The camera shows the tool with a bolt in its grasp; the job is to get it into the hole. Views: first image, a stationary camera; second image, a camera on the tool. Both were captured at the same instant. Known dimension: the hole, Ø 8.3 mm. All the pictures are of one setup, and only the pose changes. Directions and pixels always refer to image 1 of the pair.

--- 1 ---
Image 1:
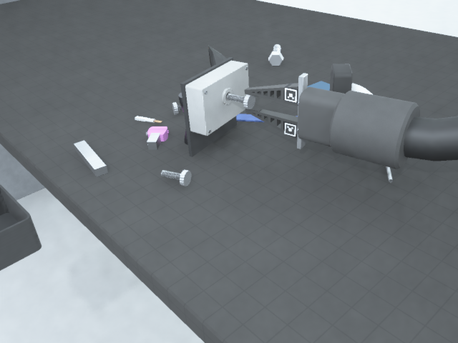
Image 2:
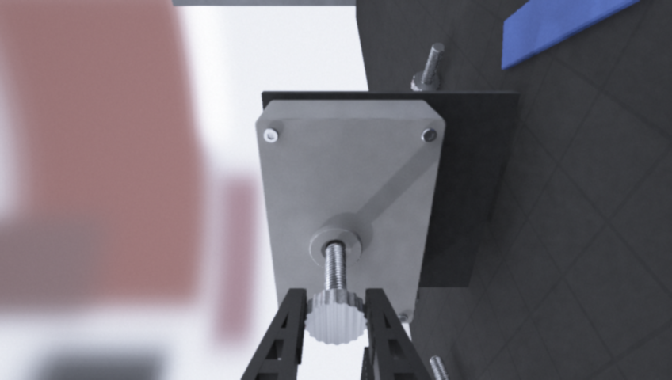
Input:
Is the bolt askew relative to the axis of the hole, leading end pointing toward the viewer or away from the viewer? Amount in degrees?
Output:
0°
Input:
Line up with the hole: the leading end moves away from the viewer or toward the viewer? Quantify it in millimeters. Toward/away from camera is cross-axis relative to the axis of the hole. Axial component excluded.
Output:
0.0 mm
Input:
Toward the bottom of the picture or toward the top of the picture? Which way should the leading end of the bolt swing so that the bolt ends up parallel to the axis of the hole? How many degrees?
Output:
0°
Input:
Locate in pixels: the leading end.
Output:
(228, 96)
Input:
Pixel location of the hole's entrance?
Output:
(228, 96)
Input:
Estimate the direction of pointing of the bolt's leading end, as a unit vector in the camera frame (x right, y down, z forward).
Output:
[-0.82, -0.27, 0.51]

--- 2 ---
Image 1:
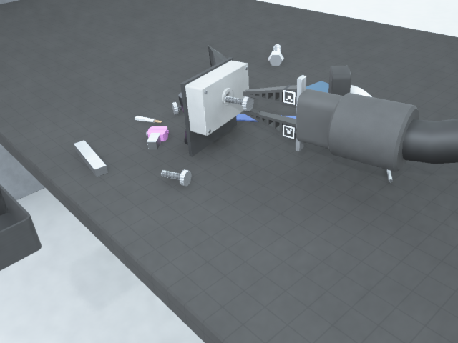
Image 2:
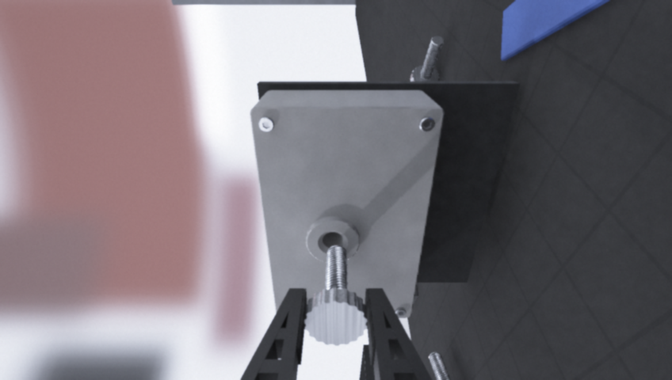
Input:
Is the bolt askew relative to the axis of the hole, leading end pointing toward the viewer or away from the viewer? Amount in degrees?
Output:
Toward, 1°
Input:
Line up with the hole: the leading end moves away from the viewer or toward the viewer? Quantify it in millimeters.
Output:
Away, 3.2 mm
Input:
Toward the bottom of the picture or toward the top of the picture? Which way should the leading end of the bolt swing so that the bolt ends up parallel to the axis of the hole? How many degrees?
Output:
Up, 2°
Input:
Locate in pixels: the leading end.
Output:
(226, 99)
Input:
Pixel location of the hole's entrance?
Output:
(228, 96)
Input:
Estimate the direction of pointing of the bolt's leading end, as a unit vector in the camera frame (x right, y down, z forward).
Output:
[-0.83, -0.24, 0.50]

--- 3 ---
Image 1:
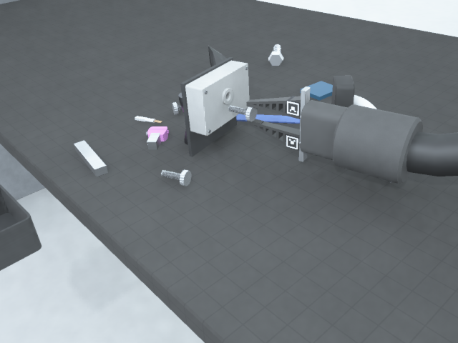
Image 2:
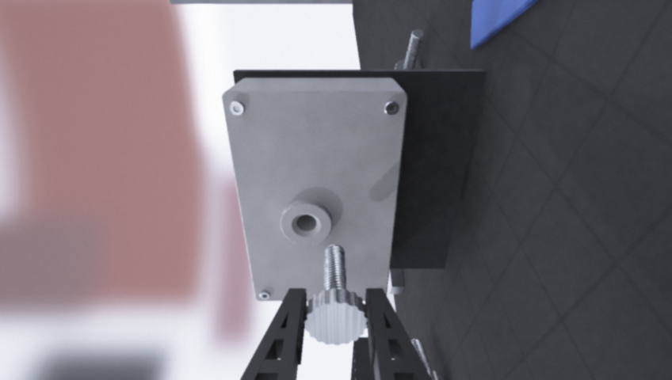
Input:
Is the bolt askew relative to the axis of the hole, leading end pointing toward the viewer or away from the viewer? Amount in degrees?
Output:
Toward, 1°
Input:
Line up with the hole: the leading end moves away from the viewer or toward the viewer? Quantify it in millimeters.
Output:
Away, 1.0 mm
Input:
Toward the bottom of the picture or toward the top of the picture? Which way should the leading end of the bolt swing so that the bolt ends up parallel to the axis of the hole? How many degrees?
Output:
0°
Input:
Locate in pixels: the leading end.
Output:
(230, 108)
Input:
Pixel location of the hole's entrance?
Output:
(228, 96)
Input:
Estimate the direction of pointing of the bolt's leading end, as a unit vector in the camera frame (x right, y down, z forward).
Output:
[-0.83, -0.28, 0.49]

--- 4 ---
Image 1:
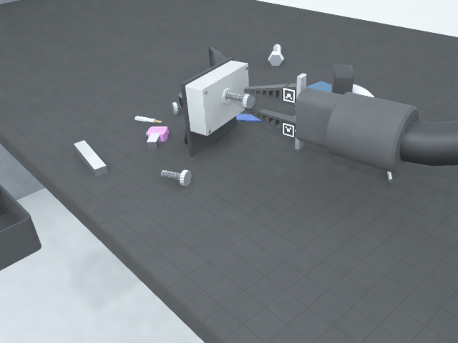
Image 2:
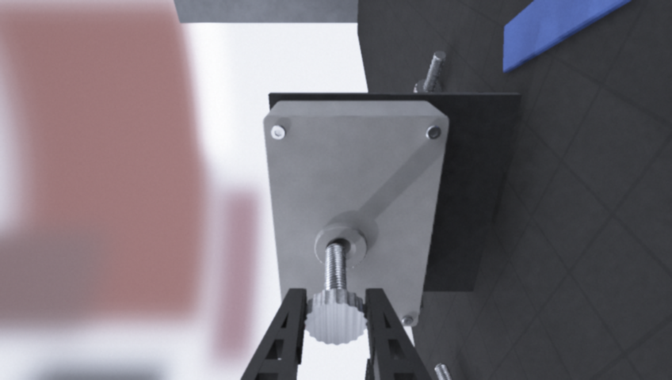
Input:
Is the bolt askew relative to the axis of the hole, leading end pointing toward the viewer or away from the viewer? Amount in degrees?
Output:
Away, 2°
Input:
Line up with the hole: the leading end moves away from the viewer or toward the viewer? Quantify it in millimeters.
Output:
Away, 1.3 mm
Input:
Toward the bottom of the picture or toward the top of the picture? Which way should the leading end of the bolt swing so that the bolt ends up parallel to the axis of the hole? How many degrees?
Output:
Down, 1°
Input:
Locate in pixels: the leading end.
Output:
(228, 95)
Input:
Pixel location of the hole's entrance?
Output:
(228, 96)
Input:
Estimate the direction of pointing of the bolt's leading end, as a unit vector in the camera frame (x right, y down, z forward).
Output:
[-0.79, -0.30, 0.54]

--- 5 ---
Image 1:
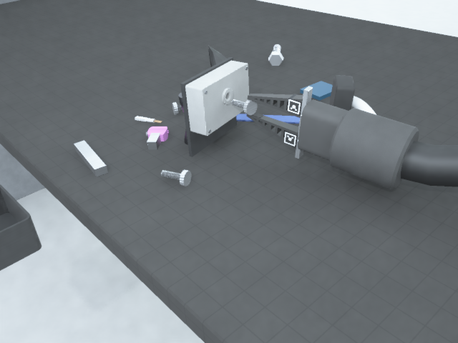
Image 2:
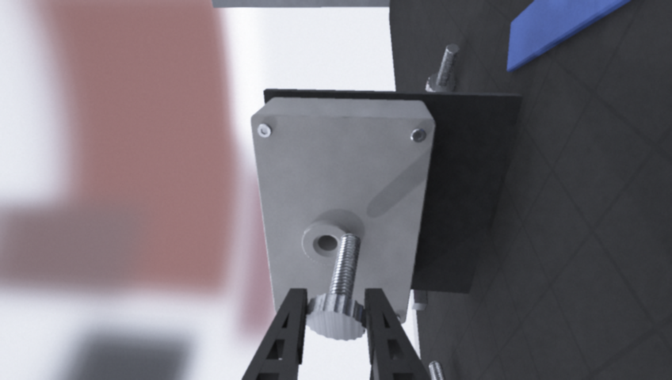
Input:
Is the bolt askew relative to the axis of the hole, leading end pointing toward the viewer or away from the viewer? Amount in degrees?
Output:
Away, 14°
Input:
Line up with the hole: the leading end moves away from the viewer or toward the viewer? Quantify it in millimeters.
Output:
Toward, 10.0 mm
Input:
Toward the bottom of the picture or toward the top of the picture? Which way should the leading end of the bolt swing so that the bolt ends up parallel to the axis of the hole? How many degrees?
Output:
Down, 2°
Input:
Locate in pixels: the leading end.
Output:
(233, 102)
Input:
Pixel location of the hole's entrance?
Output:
(228, 96)
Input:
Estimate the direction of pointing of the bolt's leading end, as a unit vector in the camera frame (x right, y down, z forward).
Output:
[-0.66, -0.30, 0.69]
